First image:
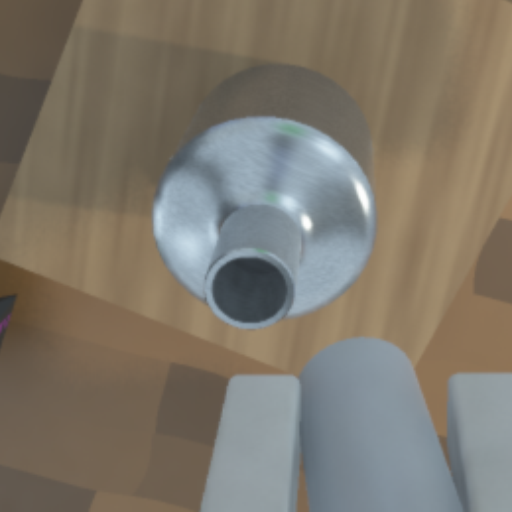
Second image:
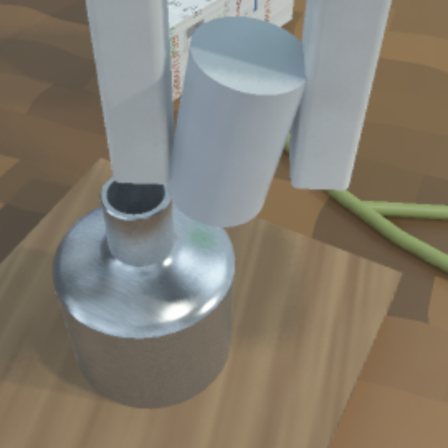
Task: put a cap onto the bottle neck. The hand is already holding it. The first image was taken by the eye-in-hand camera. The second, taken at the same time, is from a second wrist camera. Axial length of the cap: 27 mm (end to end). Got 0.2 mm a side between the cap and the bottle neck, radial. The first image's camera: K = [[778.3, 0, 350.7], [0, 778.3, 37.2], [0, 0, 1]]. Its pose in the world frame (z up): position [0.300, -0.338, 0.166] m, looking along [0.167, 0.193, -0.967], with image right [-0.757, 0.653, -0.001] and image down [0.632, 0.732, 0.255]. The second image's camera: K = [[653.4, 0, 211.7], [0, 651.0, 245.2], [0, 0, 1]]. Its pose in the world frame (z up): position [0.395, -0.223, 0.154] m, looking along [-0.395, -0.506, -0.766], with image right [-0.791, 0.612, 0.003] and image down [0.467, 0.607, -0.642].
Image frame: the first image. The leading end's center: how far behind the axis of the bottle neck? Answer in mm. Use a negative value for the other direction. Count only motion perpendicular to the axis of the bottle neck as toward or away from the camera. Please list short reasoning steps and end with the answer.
The first image: leading end at [355, 387], bottle neck at [249, 290]
The second image: leading end at [215, 189], bottle neck at [135, 193]
Let g be the gap along the axis, d the offset away from the first image's camera, and s the offset to the right in the first image
s ≈ 16.1 mm
In the first image it looks 9.5 mm out along the axis: 0.55 g + 0.83 d - 0.1 s = 9.5
In the second image it looks -0.8 mm out along the axis: 0.71 g - 0.67 d - 0.22 s = -0.8
Solving: g = 10.1 mm, d = 6.7 mm
=> +6.7
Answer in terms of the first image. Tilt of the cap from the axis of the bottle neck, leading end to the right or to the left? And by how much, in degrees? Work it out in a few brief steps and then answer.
Leading end at [355, 387]
10 mm back along its center line: [369, 445]
If it were straight, that would be at [355, 443]
The difference has a component of 13.9 px to the right
At about 8.13 px/mm, that's 13.9 / 8.13 = 1.7 mm
Its back end leans asin(1.7 / 10) = 10° that way, so its leading end points to the left
=> 10° left
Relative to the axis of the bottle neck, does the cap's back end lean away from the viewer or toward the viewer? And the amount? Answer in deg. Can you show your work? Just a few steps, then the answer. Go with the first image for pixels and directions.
Leading end at [355, 387]
10 mm back along its center line: [369, 445]
If it were straight, that would be at [355, 443]
The difference has a component of 1.6 px away from the viewer
At about 6.81 px/mm, that's 1.6 / 6.81 = 0.2 mm
Its back end leans asin(0.2 / 10) = 1° that way, so its leading end points toward the viewer
=> 1° away
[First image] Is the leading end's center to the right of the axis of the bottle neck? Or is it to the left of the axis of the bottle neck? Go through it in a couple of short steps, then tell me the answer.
Leading end at [355, 387], bottle neck at [249, 290]
Gap along the axis ≈ 10.2 mm
Pushed straight on, it lands at [354, 340]
Its miss has a component of 109.9 px to the right
Scale that way ≈ 6.84 px/mm
Offset = 109.9 / 6.84 = 16.1 mm
=> Right
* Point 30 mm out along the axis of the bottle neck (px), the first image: [214, 448]
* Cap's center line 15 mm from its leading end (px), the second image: [233, 122]
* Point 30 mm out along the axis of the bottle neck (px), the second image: [118, 54]
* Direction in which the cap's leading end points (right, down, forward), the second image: [-0.17, 0.59, 0.79]
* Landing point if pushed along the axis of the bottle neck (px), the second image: [215, 229]
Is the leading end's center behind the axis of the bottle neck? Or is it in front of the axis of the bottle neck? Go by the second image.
In front
